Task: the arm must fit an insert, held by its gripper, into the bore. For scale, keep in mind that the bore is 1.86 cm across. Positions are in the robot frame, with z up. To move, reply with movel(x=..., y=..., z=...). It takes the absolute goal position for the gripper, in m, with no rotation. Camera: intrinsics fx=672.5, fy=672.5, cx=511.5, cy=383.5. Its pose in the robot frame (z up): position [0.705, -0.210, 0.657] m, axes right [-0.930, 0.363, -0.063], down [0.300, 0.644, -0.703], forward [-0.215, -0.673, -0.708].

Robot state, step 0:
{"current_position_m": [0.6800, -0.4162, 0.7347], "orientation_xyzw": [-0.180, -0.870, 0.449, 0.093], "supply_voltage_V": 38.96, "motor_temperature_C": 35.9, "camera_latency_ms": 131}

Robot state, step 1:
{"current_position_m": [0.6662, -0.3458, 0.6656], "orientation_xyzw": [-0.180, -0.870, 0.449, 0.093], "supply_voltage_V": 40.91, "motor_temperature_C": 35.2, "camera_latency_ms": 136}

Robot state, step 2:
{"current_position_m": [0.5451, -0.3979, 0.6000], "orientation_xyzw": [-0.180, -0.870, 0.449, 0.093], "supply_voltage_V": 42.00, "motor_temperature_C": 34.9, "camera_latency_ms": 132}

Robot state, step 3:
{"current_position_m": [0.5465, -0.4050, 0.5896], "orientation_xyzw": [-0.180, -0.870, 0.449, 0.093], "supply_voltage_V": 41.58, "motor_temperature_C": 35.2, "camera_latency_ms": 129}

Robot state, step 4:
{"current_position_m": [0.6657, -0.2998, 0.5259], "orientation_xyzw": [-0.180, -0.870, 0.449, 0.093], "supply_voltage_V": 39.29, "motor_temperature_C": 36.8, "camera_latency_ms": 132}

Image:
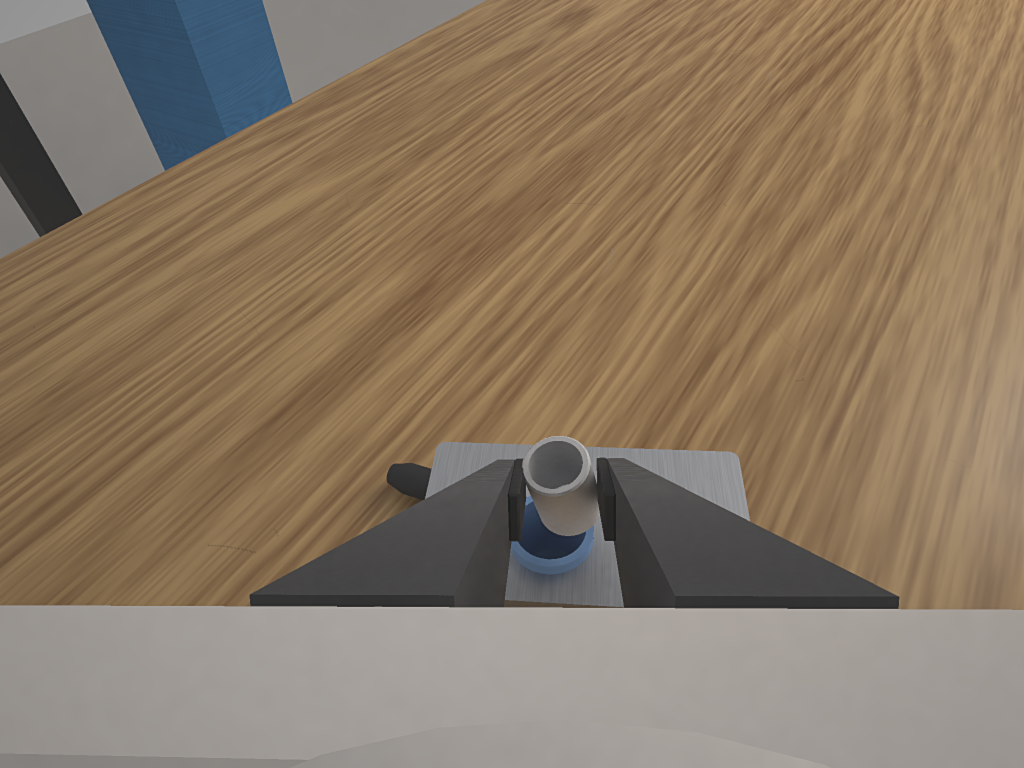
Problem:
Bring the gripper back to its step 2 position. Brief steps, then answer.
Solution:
Now at [0.6657, -0.2998, 0.5259]
Move by [-0.1206, -0.0981, 0.0741]
x: 0.6657 - 0.1206 = 0.5451
y: -0.2998 - 0.0981 = -0.3979
z: 0.5259 + 0.0741 = 0.6000
=> movel(x=0.5451, y=-0.3979, z=0.6000)

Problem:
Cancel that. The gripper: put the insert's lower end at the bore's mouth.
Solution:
movel(x=0.6706, y=-0.3013, z=0.5174)

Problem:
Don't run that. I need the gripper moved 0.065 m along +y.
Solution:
movel(x=0.6657, y=-0.2348, z=0.5259)
